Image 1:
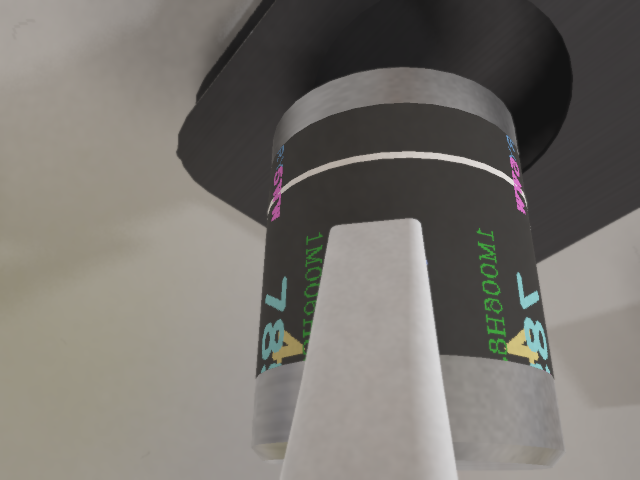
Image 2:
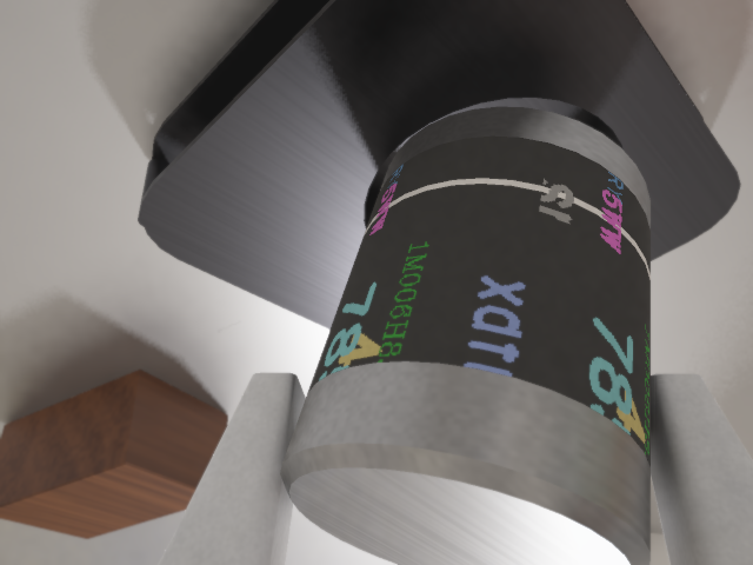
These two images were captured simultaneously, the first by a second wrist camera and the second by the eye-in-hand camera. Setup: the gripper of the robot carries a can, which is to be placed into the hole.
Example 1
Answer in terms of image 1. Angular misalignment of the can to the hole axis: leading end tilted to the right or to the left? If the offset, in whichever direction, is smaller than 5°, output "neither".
neither
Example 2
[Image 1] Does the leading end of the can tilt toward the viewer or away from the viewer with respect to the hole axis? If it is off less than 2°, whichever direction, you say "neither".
toward
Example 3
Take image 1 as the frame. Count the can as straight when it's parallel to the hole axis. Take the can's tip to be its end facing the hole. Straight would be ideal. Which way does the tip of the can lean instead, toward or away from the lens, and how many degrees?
Toward the lens, 19.8°
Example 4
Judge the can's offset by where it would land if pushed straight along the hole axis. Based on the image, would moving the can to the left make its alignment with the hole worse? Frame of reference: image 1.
Yes
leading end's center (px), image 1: x=390, y=143
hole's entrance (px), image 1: x=437, y=112
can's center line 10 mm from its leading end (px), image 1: x=391, y=184
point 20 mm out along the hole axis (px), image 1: x=445, y=168
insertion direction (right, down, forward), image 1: [0.08, -0.71, 0.70]
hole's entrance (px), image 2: x=493, y=206
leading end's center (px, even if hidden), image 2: x=510, y=207
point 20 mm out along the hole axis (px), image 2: x=514, y=280
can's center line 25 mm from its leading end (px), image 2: x=491, y=312
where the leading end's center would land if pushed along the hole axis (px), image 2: x=499, y=170
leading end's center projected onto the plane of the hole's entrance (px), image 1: x=389, y=116
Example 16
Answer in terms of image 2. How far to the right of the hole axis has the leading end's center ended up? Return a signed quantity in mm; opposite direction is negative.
+3.2
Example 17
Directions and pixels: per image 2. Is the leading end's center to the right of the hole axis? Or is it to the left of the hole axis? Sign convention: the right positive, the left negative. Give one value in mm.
+3.2
